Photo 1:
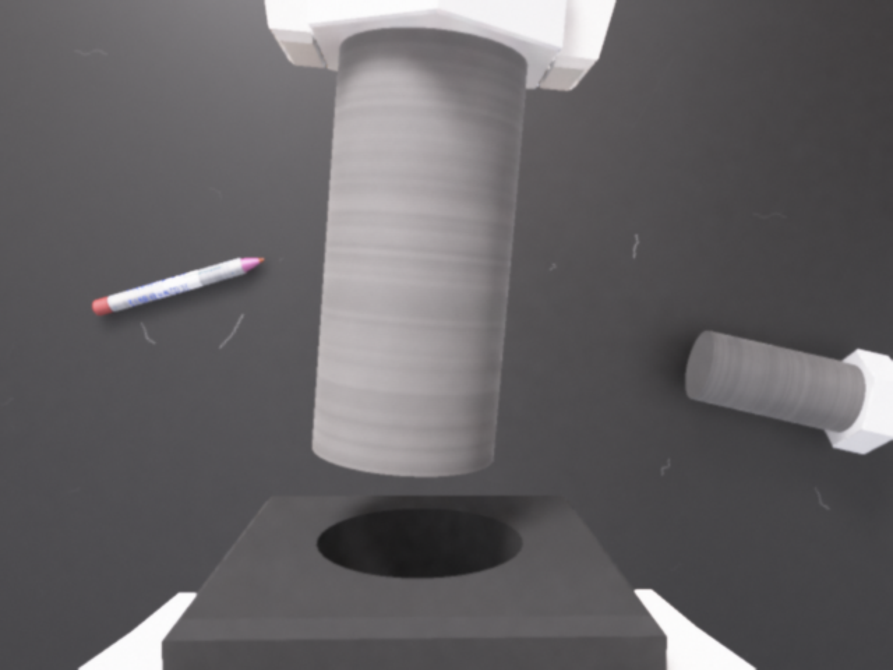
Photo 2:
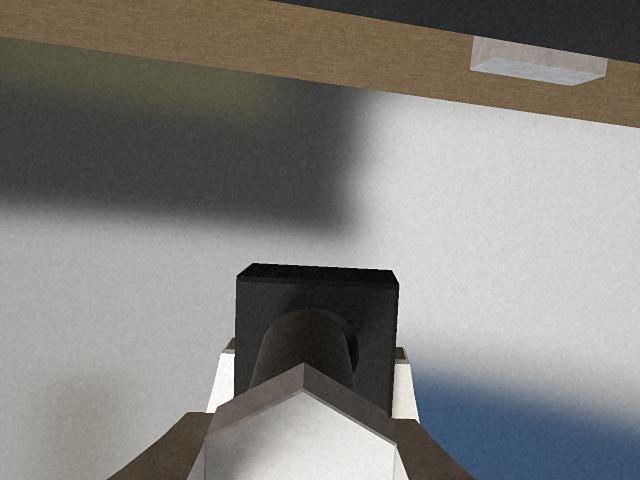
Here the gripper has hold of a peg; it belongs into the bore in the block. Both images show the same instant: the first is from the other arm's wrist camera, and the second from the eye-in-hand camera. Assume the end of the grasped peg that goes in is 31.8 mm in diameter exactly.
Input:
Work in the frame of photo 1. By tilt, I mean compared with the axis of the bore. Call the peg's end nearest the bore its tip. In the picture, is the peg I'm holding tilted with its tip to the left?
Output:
Yes
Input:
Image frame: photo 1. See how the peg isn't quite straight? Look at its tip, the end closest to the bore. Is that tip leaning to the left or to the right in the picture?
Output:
Left
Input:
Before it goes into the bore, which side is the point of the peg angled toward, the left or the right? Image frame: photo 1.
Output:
It's angled toward the left.
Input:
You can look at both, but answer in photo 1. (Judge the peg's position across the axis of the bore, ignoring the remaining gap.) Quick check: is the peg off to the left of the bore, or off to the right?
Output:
It's off to the left.
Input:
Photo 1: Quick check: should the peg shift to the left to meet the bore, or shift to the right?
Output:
It should shift to the right.
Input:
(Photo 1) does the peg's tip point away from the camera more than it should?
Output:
yes
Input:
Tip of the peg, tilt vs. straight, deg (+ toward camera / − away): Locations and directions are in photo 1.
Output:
-1.9°
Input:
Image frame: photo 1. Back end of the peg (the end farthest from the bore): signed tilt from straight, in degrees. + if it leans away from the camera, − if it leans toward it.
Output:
-1.9°
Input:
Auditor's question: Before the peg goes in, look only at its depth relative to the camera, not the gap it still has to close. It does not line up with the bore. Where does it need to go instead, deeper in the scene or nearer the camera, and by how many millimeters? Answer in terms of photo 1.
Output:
Nearer the camera, 5 mm
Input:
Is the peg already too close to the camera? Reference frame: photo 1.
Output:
No
